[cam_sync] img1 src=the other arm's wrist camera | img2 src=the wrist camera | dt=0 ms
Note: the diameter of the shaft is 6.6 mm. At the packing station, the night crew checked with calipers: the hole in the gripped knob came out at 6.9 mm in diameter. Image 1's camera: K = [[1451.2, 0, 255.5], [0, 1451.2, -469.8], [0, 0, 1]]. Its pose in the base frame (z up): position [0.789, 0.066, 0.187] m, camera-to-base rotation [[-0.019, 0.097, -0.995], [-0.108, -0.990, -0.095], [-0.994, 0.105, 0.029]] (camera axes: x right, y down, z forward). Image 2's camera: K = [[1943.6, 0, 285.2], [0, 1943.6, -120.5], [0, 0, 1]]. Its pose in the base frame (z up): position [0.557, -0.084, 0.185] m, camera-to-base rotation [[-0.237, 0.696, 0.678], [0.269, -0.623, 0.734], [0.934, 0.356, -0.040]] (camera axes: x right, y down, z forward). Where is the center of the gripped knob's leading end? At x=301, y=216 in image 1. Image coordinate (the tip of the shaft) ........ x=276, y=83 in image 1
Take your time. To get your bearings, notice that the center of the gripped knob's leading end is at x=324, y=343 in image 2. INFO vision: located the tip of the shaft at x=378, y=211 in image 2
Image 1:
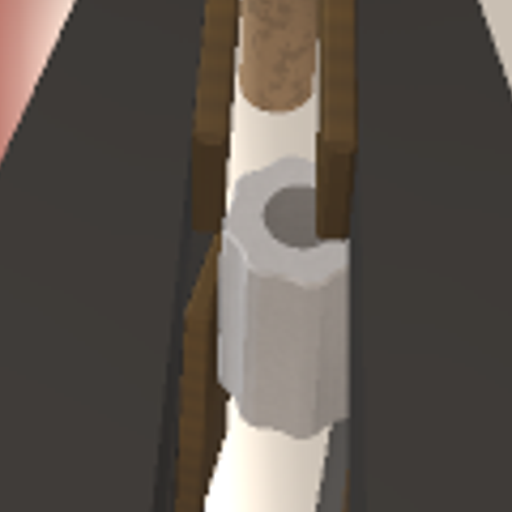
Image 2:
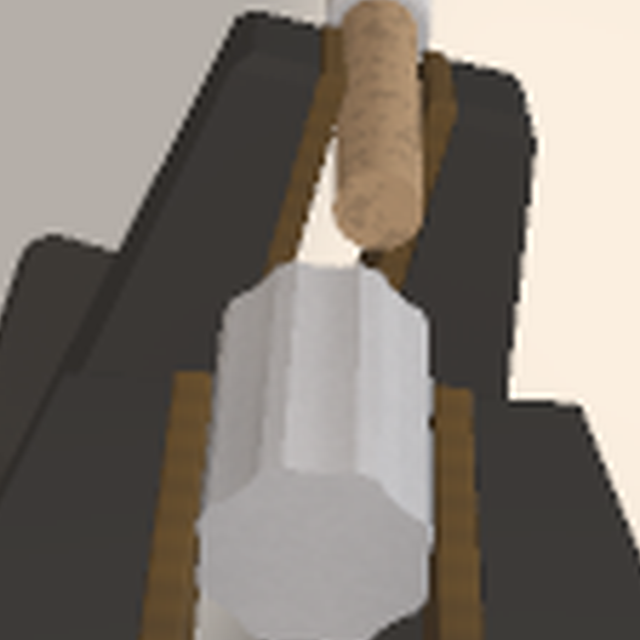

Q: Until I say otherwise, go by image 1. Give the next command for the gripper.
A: Shift the gripped knob 2.8 mm left and 3.3 mm away from the camera. Then push it straight on.
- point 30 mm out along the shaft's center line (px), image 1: x=265, y=313
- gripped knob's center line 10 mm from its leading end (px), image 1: x=296, y=295
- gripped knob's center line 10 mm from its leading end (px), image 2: x=319, y=446
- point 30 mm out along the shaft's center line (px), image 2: x=378, y=496
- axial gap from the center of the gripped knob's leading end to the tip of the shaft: 12.3 mm
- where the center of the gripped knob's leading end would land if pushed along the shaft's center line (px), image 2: x=328, y=239
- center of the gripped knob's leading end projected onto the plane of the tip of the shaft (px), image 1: x=307, y=115
